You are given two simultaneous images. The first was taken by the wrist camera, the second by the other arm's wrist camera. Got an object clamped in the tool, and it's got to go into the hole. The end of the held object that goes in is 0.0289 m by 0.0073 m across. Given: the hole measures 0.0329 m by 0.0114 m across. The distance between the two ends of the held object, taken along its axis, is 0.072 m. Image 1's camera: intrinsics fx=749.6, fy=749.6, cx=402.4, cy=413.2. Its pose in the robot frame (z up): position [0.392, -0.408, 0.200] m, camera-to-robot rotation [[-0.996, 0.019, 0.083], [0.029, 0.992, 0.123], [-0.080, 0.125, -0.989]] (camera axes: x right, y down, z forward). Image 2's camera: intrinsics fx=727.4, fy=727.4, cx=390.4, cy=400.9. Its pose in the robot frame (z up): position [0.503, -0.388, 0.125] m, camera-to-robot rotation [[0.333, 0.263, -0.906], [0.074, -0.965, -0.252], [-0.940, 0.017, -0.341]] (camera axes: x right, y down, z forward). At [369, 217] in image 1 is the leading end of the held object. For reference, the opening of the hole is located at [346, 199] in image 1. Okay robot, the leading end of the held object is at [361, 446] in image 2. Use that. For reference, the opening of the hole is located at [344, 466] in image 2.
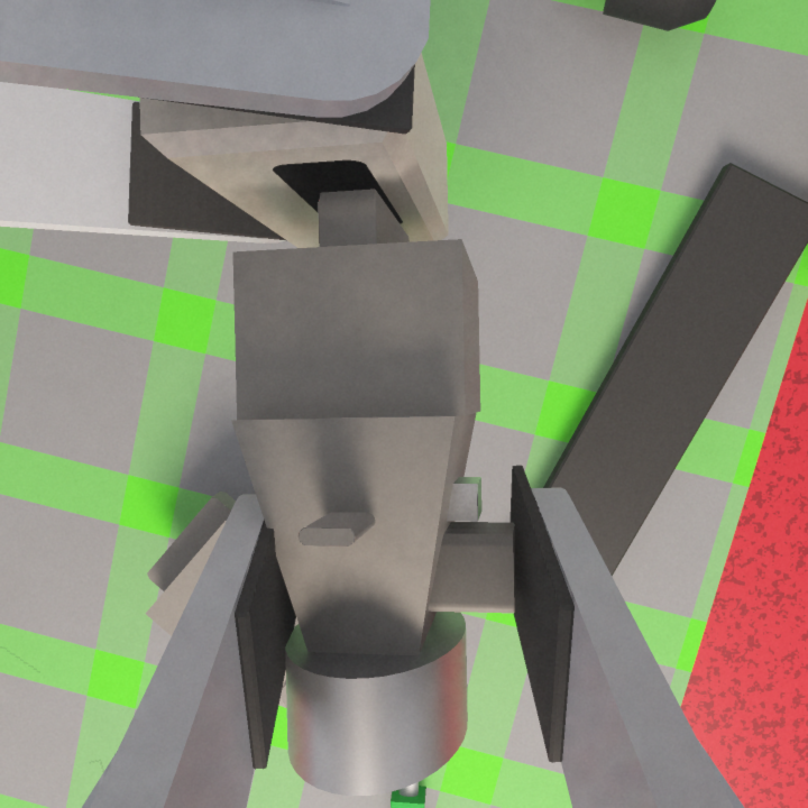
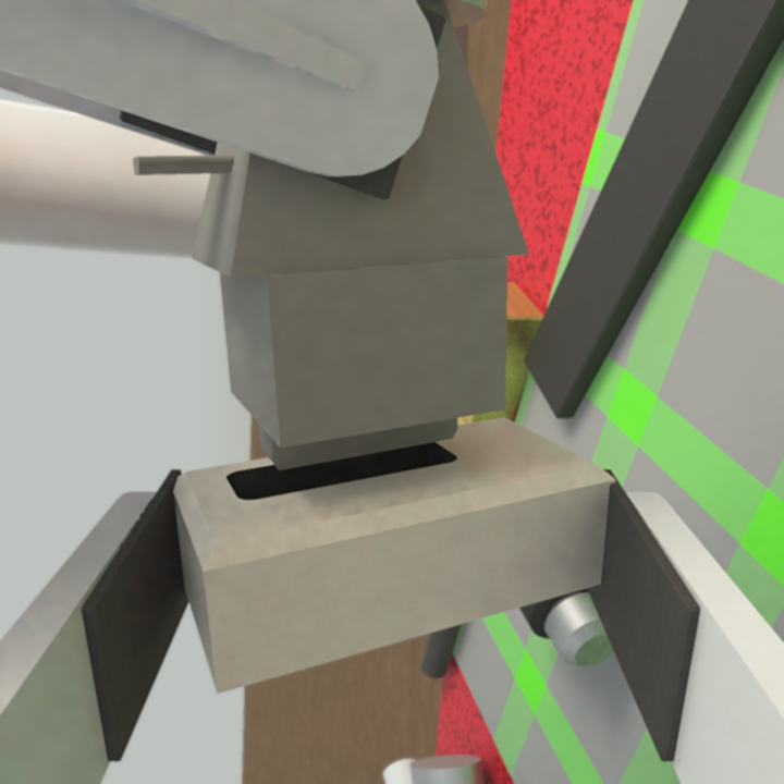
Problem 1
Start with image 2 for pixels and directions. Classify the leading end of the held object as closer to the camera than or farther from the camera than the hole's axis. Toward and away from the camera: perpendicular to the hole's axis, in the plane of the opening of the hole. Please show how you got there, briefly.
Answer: Image 2: tip at [361, 446], hole at [344, 466]
Image 1: tip at [369, 217], hole at [346, 199]
Let g be the gap along the axis, d the offset away from image 2's camera, and s the offset to the right in image 2
s ≈ 2.7 mm
In image 2 it looks 2.9 mm out along the axis: 0.93 g + 0.37 d - 0.01 s = 2.9
In image 1 it looks 3.3 mm across the axis (right is positive): 0.99 d - 0.12 s = 3.3
Solving: g = 1.7 mm, d = 3.7 mm
Answer: farther
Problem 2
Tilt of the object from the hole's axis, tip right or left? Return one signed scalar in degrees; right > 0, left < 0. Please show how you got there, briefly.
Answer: Tip at [361, 446]
30 mm back along its center line: [353, 241]
If it were straight, that would be at [353, 241]
The difference has a component of 0.3 px left
At about 7.26 px/mm, that's 0.3 / 7.26 = 0.0 mm
Its rear end leans asin(0.0 / 30) = 0° that way
Answer: 0
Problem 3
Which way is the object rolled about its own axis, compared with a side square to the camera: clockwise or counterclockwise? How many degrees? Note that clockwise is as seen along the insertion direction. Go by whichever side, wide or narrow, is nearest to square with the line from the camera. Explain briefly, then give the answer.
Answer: Across its tip, its midline runs from [272, 462] to [443, 431]
Square to the camera, that would run from [269, 450] to [453, 442]
So it's rolled about 21° counterclockwise
Answer: counterclockwise, 21 degrees
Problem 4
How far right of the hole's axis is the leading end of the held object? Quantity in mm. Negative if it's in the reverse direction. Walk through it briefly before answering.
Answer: Tip at [361, 446], hole at [344, 466]
Gap along the axis ≈ 1.7 mm
Pushed straight in, it lands at [362, 456]
Its miss has a component of 18.1 px right
Scale that way ≈ 6.78 px/mm
Offset = 18.1 / 6.78 = 2.7 mm
Answer: +2.7
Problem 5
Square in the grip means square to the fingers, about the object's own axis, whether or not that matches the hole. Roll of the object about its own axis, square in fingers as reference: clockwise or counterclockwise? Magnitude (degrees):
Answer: counterclockwise, 9 degrees
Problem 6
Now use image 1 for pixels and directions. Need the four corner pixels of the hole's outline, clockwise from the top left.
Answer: [266, 165], [362, 158], [405, 224], [334, 228]
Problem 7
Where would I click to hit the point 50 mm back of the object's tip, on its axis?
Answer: [377, 569]
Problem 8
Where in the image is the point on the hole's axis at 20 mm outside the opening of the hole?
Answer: [349, 345]
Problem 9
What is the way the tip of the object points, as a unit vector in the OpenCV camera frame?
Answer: [-0.02, -1.00, -0.01]
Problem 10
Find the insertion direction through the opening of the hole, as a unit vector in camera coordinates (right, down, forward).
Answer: [-0.02, -1.00, -0.02]
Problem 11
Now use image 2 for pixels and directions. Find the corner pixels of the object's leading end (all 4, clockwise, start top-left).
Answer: [266, 454], [433, 425], [453, 438], [278, 470]
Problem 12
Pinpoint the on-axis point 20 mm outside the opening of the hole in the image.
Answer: [337, 331]
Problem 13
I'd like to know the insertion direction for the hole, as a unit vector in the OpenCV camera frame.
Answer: [0.03, 0.96, 0.29]
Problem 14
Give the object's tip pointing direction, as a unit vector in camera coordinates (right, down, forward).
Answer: [0.03, 0.96, 0.29]
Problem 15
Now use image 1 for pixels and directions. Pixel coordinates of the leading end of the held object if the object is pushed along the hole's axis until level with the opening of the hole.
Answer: [369, 205]
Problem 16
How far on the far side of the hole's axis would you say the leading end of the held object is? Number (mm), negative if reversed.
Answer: +3.2
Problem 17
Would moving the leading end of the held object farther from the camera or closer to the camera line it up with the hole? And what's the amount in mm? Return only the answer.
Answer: closer, 3.2 mm
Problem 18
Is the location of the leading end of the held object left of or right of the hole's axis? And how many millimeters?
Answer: right, 3.2 mm
